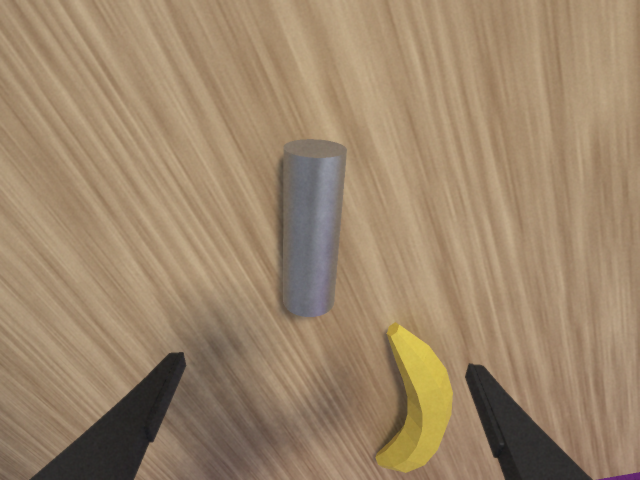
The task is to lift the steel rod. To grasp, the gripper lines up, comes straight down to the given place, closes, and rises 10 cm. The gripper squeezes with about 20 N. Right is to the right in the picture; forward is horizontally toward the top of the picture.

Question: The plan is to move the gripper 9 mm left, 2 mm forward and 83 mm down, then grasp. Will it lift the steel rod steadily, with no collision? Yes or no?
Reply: No

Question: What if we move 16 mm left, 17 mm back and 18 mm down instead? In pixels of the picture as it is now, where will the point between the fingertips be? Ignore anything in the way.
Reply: (280, 357)

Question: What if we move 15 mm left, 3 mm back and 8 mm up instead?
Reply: (268, 391)

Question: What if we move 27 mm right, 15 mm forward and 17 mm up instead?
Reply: (441, 377)

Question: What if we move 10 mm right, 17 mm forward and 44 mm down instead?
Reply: (355, 237)
